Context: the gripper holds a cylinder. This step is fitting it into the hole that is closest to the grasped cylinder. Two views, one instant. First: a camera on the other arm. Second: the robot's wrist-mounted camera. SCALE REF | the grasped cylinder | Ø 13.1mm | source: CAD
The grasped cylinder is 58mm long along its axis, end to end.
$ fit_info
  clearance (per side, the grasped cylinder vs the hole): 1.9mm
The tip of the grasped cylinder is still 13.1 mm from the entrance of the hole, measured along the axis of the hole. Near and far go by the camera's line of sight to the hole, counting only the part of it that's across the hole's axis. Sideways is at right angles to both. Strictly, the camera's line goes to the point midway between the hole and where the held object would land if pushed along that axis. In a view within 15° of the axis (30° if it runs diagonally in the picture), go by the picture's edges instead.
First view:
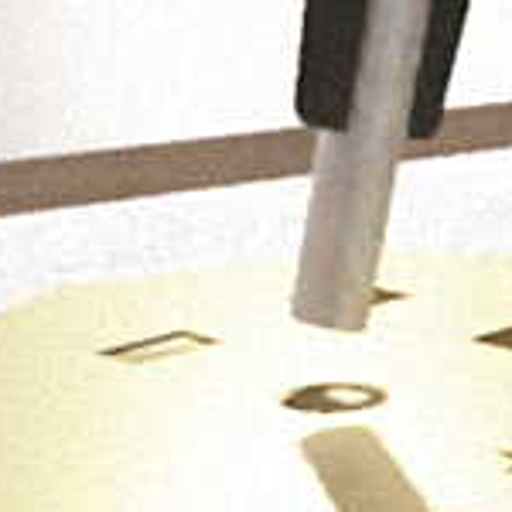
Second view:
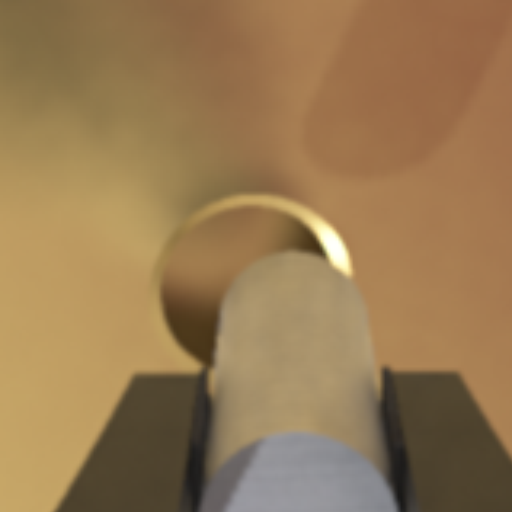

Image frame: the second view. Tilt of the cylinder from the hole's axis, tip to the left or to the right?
Right
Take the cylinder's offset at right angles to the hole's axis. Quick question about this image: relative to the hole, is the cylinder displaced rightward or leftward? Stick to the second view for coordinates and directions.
It's displaced rightward.
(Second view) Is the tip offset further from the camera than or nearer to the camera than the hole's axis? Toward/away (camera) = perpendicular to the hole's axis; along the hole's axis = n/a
Nearer
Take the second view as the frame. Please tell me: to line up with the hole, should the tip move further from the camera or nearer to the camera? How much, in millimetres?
Further, 0.6 mm
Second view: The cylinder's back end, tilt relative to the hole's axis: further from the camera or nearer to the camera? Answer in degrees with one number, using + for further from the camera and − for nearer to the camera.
-11
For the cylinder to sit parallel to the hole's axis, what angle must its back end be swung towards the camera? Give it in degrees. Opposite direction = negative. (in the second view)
-11
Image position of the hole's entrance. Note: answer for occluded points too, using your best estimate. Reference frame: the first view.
[333, 397]
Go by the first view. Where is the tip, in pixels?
[328, 322]
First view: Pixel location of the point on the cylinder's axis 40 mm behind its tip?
[374, 66]
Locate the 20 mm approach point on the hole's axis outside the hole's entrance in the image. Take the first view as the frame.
[327, 276]
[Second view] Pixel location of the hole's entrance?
[250, 293]
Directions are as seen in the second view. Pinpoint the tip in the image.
[293, 323]
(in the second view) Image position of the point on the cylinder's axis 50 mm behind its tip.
[297, 491]
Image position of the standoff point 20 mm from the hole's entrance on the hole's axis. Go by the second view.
[294, 367]
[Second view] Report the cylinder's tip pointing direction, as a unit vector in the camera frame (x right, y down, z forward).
[0.11, -0.10, 0.99]
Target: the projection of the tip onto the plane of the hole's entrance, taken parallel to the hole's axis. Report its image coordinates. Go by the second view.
[265, 277]
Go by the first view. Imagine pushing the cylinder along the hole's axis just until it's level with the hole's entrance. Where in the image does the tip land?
[332, 401]
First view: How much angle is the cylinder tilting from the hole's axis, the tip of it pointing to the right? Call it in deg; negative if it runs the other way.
-13
